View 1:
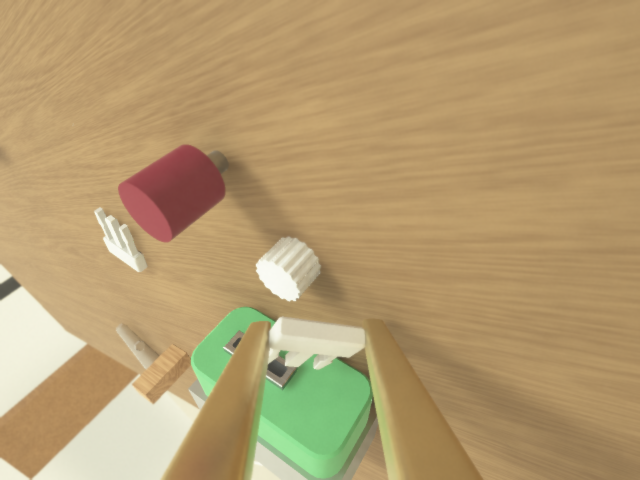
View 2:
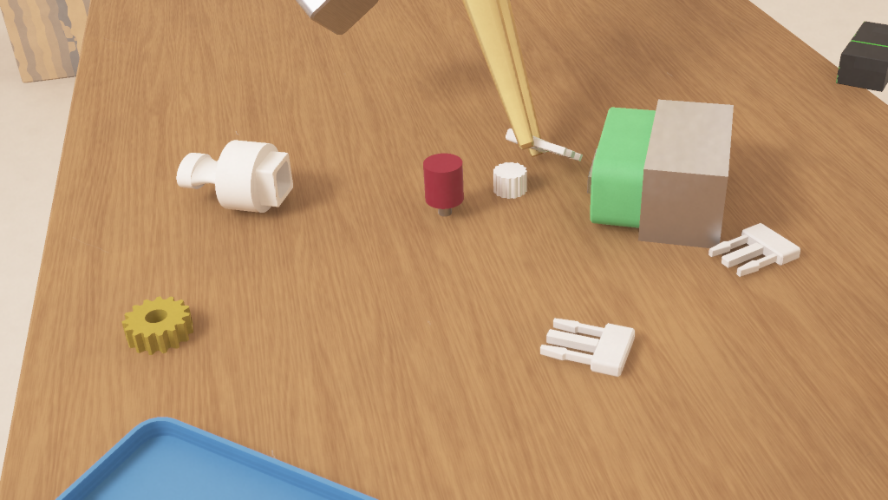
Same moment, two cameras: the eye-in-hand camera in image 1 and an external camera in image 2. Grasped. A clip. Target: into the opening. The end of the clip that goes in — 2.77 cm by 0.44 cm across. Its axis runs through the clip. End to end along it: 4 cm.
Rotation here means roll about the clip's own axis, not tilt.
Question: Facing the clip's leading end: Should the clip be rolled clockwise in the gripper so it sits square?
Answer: Yes
